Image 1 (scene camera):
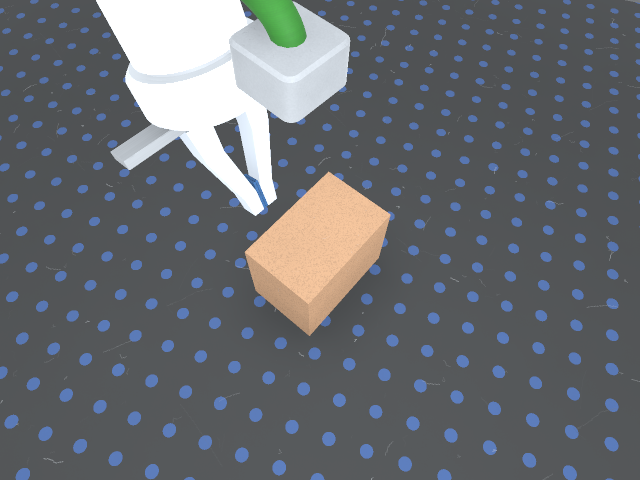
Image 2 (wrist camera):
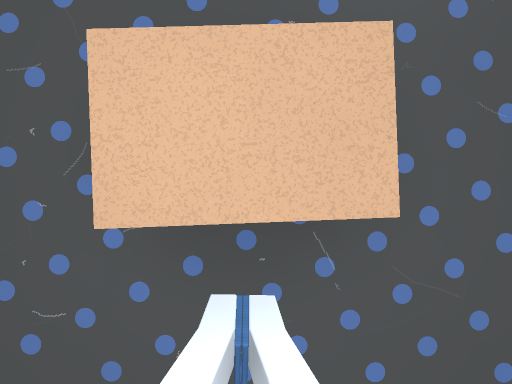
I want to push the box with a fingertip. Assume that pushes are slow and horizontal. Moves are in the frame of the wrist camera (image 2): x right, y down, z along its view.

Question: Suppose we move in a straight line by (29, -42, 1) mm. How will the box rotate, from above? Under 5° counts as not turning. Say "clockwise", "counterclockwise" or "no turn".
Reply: counterclockwise

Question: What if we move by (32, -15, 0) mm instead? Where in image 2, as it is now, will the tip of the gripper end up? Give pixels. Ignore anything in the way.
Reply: (343, 266)
